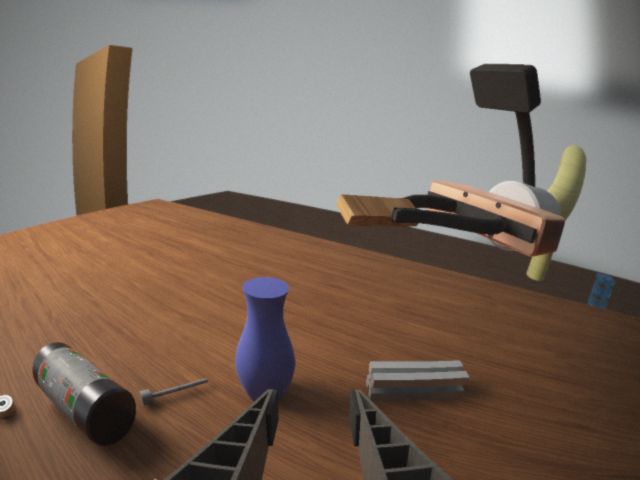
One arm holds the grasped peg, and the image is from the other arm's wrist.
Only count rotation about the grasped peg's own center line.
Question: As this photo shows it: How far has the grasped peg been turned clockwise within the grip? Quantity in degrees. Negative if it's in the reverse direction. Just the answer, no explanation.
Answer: 26

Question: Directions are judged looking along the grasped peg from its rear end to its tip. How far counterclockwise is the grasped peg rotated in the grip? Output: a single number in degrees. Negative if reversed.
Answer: 26

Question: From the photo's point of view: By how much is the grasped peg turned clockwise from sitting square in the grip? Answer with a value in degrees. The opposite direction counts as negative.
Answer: 26

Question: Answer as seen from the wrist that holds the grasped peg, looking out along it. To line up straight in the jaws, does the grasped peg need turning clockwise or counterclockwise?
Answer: Clockwise
